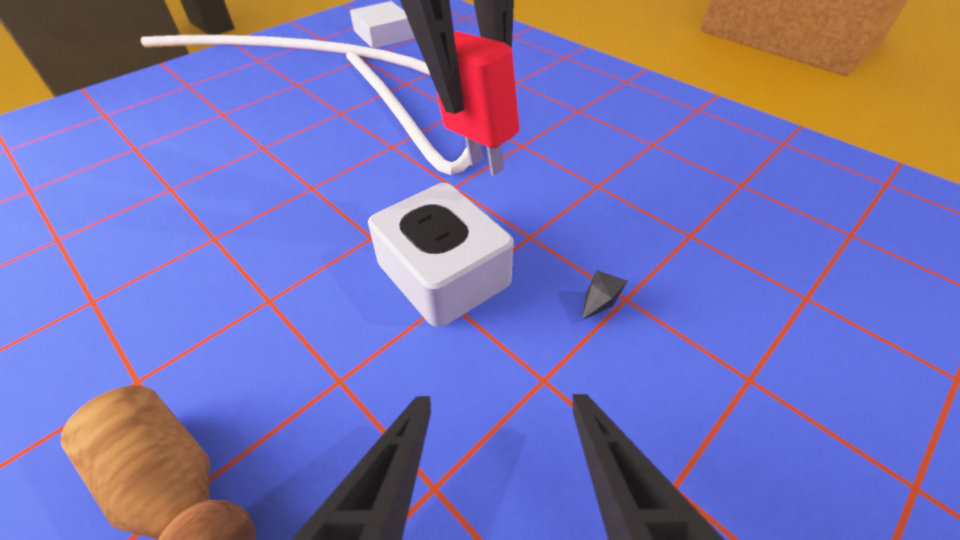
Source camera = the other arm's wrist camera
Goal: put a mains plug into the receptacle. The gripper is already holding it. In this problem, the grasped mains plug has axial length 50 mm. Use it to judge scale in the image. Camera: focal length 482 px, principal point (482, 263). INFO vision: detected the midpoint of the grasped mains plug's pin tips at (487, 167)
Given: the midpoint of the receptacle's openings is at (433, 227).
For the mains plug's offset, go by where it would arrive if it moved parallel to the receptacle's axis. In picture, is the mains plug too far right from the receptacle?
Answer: Yes
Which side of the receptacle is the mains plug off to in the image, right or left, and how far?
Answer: Right, 23 mm
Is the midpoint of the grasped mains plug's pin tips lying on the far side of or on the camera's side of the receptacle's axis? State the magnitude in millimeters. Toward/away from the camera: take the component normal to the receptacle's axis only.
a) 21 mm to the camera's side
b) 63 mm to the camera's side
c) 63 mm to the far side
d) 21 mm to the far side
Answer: d
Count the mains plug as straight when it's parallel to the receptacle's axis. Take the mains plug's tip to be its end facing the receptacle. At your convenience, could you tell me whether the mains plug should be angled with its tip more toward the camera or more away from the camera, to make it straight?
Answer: Away
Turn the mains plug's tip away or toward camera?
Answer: away
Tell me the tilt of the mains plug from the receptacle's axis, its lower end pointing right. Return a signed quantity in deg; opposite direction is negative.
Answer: +7.1
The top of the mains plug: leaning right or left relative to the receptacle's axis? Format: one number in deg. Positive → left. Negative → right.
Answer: +7.1
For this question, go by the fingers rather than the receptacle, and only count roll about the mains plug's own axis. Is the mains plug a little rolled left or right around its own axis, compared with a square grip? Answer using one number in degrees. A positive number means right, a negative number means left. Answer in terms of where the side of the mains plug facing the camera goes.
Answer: +1.8
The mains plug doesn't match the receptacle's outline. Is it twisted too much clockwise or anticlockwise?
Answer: anticlockwise
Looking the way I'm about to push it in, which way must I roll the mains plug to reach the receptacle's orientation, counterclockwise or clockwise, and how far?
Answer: Clockwise, 6.1°.
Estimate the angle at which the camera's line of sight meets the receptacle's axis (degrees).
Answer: 47.1°
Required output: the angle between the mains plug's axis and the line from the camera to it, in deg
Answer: 56.6°
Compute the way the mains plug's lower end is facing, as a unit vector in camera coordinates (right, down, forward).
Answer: [0.14, 0.70, 0.70]
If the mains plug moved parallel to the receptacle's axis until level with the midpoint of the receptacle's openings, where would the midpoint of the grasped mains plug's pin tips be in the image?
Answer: (487, 191)
